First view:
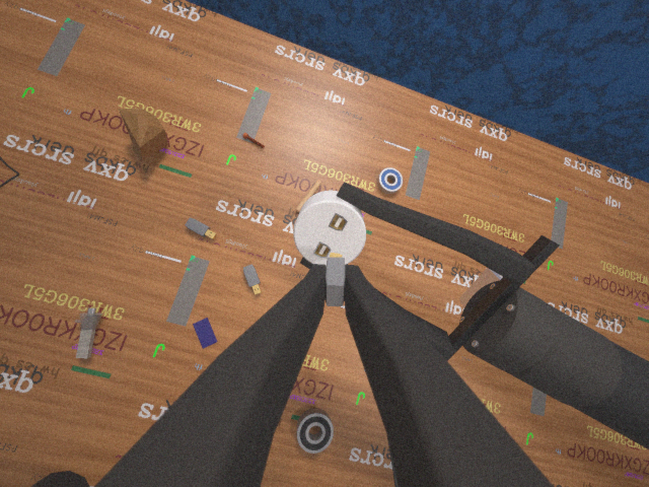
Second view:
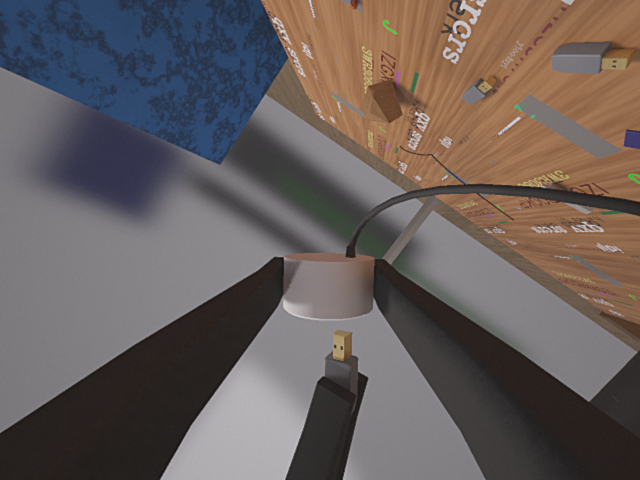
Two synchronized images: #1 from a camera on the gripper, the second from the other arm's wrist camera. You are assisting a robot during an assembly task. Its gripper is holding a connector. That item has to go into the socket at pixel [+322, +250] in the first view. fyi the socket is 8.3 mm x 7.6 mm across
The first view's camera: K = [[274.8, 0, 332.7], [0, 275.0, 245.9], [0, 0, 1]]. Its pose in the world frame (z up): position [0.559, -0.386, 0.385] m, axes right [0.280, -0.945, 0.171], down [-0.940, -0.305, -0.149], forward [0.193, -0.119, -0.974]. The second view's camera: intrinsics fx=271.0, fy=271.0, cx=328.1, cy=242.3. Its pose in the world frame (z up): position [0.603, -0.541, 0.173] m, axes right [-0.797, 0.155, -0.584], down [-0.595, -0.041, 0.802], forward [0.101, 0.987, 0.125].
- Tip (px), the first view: (335, 258)
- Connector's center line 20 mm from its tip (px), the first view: (335, 275)
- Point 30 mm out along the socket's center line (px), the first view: (319, 274)
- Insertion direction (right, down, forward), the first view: [0.02, -0.42, 0.91]
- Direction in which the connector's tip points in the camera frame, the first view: [0.02, -0.42, 0.91]
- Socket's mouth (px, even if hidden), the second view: (349, 307)
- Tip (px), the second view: (341, 333)
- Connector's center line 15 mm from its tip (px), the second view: (341, 362)
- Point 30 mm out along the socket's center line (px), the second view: (347, 364)
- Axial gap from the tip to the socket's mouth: 10.7 mm
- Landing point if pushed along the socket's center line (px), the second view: (342, 311)
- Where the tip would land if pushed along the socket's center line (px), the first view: (336, 251)
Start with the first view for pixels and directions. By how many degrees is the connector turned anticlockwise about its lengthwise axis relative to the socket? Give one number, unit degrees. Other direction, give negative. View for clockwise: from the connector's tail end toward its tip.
27
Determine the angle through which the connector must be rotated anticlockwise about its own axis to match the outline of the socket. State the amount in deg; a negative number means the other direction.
-27
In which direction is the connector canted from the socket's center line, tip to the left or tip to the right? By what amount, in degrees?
0°
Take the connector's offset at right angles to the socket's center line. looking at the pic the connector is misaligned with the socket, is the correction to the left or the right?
to the left
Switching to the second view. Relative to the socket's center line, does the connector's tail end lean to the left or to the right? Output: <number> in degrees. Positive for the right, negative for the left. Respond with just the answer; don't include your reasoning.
0
